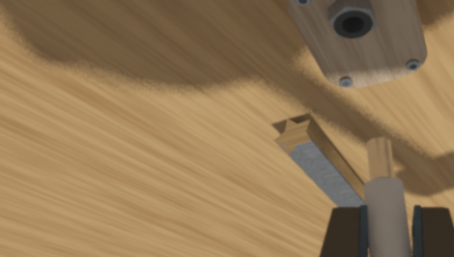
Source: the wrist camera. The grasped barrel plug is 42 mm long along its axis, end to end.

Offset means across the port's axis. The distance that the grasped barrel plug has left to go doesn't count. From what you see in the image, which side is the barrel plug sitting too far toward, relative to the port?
The right
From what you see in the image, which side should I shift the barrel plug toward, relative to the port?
The left
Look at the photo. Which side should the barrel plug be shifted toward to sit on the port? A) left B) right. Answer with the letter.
A
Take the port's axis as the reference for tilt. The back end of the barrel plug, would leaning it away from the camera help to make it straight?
No
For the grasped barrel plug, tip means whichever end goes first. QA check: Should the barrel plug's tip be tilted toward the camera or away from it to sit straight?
The tip should be tilted 4° away from the camera.
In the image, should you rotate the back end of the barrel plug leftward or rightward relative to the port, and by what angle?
Rightward, 2°
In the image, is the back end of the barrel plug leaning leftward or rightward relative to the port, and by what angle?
Leftward, 2°
